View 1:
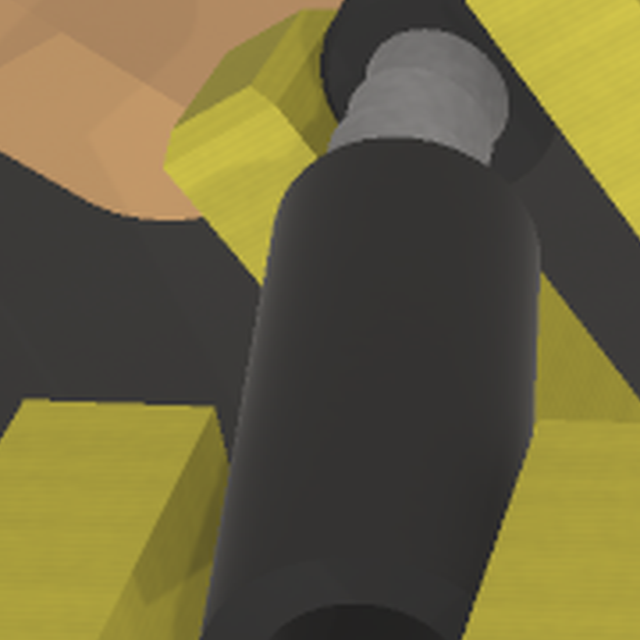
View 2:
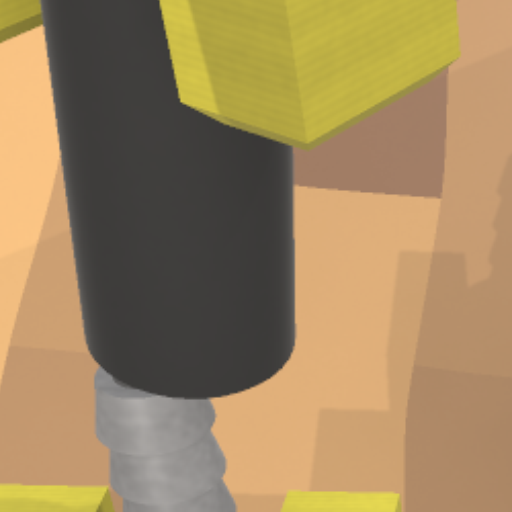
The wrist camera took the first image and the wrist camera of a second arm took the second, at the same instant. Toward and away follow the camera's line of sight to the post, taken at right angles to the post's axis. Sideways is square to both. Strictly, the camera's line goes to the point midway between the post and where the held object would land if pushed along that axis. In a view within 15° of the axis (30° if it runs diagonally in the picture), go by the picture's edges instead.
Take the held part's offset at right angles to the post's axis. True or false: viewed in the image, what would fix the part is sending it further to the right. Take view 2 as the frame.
False
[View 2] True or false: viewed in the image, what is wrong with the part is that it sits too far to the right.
True
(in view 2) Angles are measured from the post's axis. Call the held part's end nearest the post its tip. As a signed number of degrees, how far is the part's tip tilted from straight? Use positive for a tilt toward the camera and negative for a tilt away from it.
-8°
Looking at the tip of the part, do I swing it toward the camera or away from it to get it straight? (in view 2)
Toward
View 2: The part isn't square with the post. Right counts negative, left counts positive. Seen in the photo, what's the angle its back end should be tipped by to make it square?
7°
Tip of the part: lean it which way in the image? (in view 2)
Right
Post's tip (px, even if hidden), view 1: (364, 251)
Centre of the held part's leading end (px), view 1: (408, 249)
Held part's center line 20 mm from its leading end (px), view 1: (383, 479)
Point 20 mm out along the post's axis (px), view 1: (259, 476)
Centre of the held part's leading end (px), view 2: (192, 336)
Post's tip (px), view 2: (143, 372)
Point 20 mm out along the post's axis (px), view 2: (69, 84)
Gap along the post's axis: 2.9 mm
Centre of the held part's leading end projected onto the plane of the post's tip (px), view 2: (200, 373)
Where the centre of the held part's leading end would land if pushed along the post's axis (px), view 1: (421, 220)
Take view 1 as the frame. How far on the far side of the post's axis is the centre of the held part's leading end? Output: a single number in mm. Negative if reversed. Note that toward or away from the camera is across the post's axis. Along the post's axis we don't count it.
-3.3
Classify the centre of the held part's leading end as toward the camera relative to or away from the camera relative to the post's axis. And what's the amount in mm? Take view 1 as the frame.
3.3 mm toward
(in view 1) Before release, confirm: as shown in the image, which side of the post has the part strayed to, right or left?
Right
